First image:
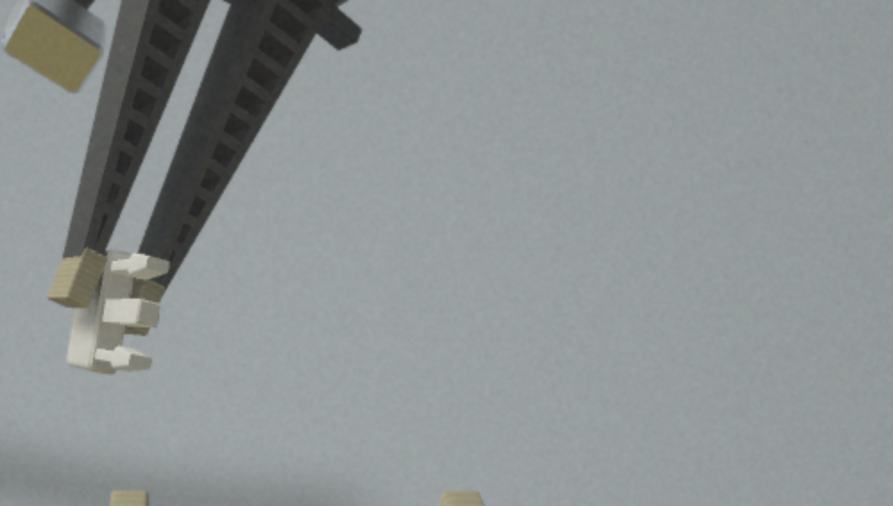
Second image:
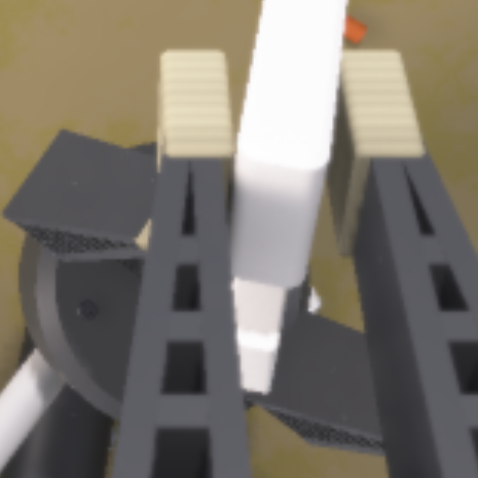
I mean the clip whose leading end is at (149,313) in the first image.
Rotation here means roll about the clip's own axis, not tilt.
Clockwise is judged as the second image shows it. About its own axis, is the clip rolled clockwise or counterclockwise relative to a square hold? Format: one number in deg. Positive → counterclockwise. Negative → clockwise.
-12
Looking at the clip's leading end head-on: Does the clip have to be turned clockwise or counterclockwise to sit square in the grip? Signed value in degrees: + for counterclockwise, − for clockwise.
-12
